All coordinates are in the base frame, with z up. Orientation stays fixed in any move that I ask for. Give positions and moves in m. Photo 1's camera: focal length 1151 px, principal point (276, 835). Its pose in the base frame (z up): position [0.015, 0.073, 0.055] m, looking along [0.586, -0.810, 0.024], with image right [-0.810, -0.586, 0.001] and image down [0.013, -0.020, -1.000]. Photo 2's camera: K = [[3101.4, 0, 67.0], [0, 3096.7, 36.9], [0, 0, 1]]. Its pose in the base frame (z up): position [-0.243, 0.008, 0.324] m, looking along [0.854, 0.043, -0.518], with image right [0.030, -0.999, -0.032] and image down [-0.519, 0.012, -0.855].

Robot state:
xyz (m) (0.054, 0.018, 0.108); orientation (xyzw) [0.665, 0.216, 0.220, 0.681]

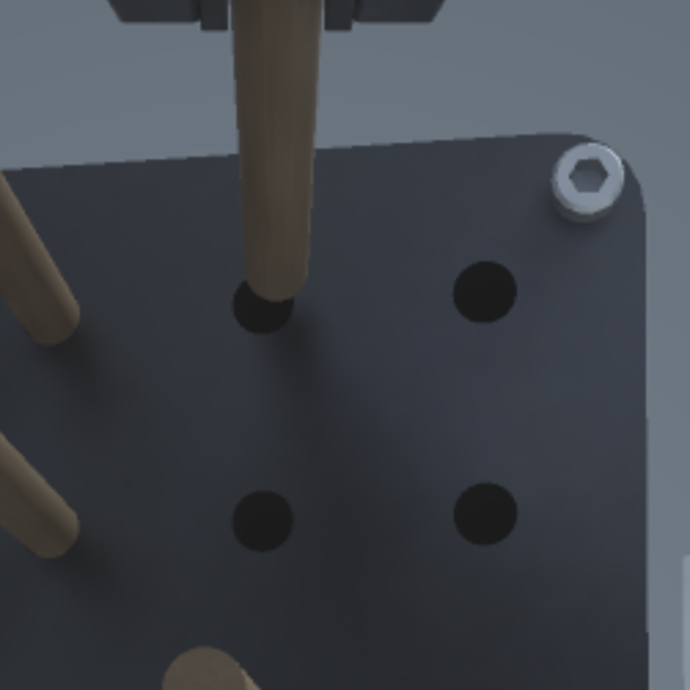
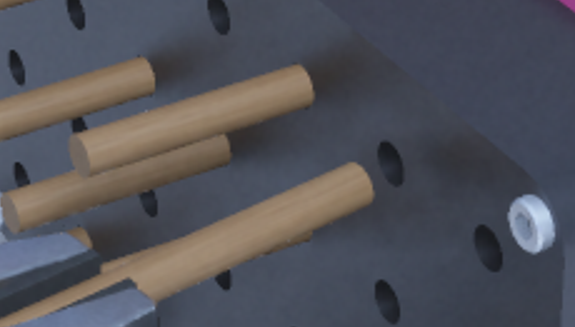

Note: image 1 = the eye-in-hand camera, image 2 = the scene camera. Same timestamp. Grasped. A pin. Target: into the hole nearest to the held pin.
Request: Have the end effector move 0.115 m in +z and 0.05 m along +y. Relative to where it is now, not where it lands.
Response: (0.000, 0.050, 0.115)
